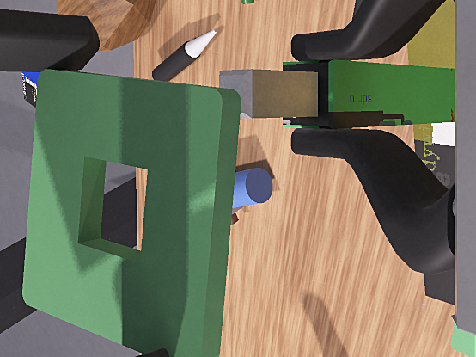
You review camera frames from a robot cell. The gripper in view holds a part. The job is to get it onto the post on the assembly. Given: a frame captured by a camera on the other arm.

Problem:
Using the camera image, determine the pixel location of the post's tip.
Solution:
(231, 93)
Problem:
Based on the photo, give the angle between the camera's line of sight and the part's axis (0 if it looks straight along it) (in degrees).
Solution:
48°
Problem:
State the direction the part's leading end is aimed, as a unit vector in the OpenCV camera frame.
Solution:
[0.50, 0.01, 0.86]
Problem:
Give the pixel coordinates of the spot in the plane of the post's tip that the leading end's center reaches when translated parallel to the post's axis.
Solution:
(237, 189)
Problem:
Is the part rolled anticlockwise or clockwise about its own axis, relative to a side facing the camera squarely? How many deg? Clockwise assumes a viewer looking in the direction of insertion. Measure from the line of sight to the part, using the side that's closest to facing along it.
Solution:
clockwise, 17°
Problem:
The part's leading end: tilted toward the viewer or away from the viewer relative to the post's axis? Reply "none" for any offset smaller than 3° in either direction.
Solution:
away
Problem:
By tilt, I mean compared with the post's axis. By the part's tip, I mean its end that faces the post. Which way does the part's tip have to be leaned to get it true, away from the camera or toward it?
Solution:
Toward
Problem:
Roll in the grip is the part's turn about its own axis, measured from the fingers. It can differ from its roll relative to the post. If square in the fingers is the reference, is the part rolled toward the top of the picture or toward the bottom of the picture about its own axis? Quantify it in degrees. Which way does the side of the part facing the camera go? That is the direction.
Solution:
down, 30°
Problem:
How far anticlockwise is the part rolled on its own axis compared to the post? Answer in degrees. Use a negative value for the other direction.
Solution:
-5
